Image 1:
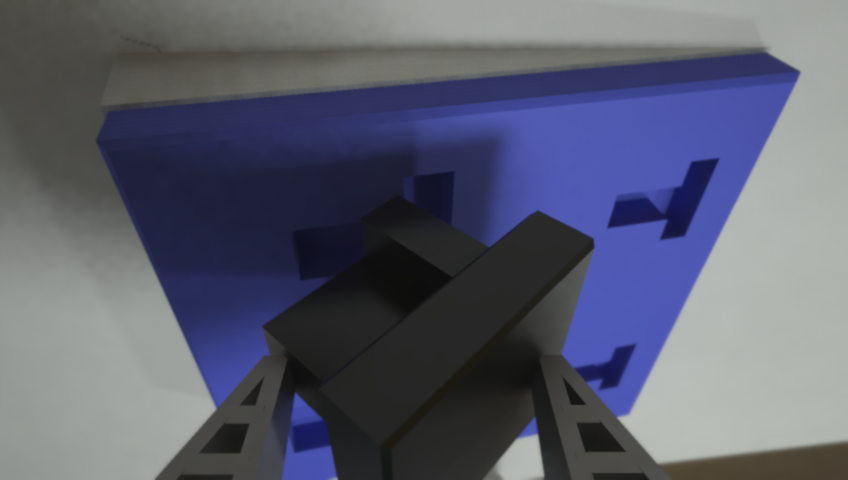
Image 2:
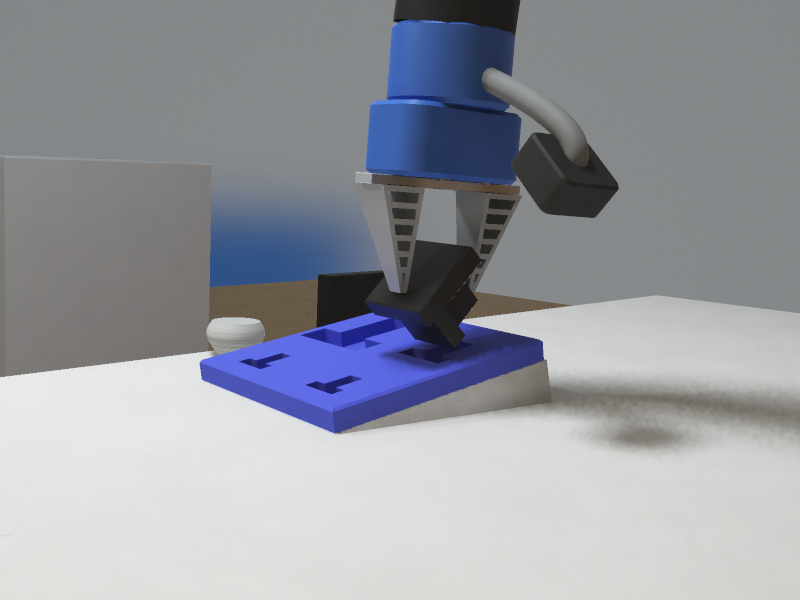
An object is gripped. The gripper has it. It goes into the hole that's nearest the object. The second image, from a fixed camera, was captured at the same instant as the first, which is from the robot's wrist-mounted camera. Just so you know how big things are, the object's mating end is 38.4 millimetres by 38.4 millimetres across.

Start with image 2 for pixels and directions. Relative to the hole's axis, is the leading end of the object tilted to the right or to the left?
Right
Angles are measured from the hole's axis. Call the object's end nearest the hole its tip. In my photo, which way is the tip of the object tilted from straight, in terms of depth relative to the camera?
Away from the camera
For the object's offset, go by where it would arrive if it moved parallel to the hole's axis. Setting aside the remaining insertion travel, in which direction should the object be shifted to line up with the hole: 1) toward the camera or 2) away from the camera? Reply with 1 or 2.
1
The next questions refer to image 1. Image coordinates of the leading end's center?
(337,298)
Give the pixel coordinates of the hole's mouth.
(375,245)
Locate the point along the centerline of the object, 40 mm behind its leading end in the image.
(477,406)
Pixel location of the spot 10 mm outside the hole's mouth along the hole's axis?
(381,273)
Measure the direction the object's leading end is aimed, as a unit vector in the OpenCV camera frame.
[-0.74, -0.46, 0.50]
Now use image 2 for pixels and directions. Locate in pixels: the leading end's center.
(452,321)
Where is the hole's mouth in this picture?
(441,350)
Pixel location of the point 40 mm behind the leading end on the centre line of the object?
(419,277)
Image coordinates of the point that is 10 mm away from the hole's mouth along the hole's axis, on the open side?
(440,334)
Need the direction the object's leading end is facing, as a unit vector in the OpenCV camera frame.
[0.53, 0.67, 0.52]
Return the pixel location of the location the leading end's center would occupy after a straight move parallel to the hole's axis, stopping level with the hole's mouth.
(454,345)
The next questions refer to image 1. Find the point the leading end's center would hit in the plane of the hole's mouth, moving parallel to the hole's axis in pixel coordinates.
(331,253)
